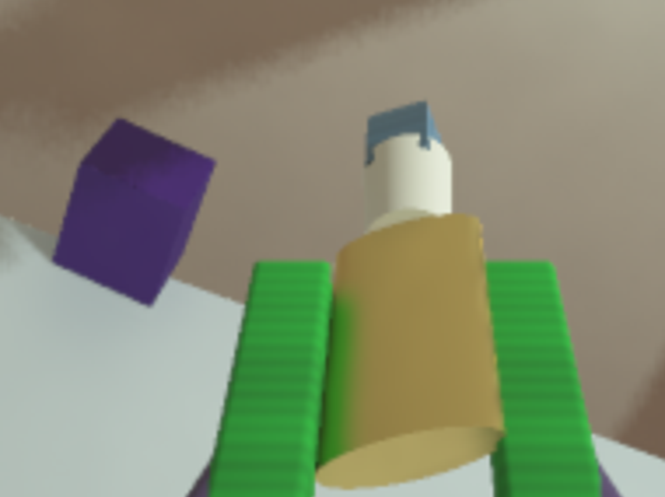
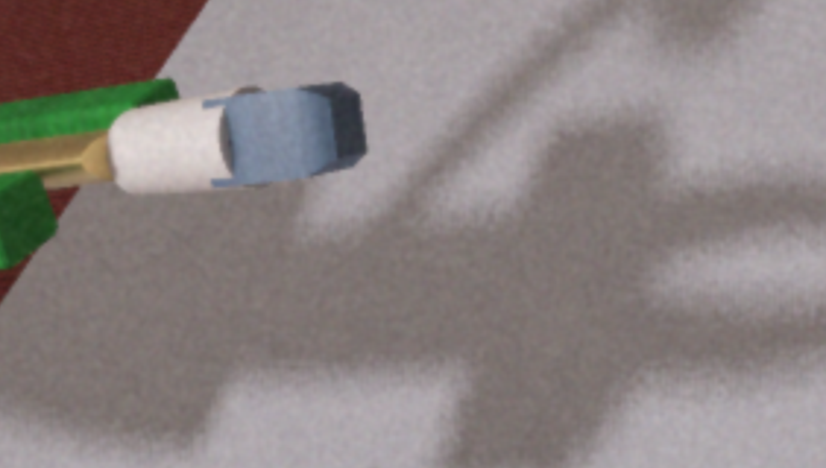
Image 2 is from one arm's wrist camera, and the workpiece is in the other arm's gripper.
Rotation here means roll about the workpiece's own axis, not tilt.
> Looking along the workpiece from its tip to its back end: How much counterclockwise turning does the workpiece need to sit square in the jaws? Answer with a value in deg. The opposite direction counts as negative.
18.4
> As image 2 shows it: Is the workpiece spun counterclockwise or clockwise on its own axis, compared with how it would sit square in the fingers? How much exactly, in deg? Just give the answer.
18.4 degrees clockwise
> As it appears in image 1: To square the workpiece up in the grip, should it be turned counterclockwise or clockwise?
clockwise
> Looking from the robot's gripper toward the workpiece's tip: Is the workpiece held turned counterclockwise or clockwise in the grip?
counterclockwise
